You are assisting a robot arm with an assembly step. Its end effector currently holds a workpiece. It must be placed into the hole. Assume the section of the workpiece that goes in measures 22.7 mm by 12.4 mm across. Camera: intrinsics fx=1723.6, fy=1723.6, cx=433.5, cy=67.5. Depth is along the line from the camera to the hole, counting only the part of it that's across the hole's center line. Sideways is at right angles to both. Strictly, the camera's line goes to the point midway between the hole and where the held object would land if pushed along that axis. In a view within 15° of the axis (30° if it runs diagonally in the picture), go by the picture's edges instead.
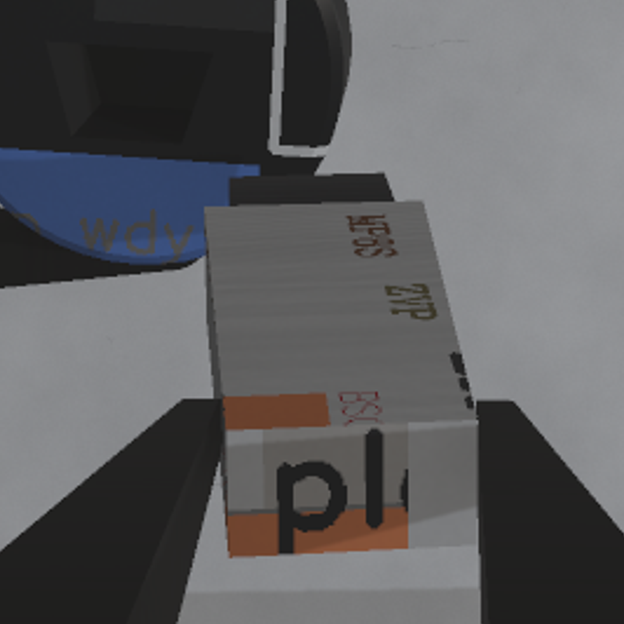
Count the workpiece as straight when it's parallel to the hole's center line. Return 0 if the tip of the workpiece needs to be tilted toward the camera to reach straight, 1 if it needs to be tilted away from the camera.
0
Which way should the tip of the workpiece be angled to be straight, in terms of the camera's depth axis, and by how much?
Toward the camera, 5°
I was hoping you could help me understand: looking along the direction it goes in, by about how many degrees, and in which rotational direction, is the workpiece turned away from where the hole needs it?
4° counterclockwise
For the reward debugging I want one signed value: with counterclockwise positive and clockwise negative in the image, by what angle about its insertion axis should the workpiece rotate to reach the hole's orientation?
-4°
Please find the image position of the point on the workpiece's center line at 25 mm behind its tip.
(315, 262)
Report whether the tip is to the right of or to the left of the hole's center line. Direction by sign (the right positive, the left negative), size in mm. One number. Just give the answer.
32.4
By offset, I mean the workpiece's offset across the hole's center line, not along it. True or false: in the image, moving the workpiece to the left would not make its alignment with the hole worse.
True
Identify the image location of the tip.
(307, 214)
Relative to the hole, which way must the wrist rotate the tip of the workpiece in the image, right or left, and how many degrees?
Right, 6 degrees
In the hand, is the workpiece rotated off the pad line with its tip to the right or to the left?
left
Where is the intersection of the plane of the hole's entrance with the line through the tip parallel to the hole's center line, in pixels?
(317, 177)
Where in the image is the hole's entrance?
(128, 94)
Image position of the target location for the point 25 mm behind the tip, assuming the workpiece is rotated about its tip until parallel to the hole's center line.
(292, 267)
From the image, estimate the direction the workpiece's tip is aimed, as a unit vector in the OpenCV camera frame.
[-0.12, -0.17, 0.98]
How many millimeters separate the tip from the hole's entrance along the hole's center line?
20.4 mm
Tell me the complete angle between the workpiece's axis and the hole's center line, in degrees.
7
